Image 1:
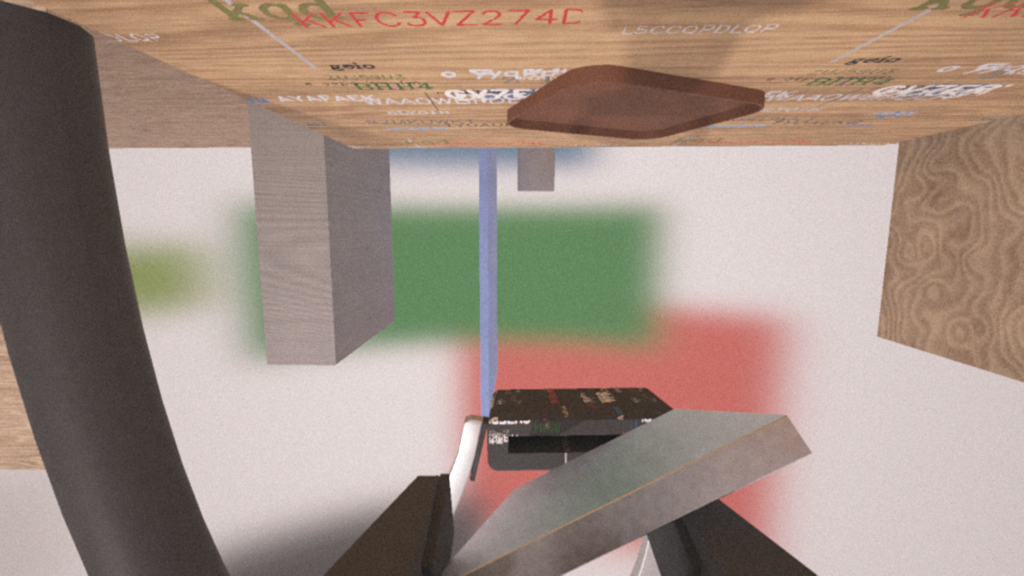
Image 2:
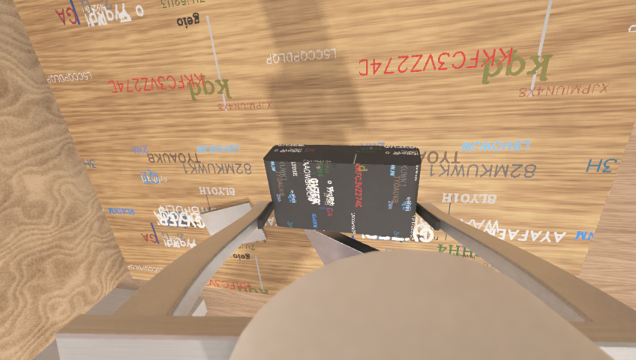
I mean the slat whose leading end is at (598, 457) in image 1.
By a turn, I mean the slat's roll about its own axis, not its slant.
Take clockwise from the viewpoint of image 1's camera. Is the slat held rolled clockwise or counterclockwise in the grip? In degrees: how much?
25 deg counterclockwise
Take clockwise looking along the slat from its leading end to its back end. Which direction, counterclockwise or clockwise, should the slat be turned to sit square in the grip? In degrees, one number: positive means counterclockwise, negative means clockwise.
25
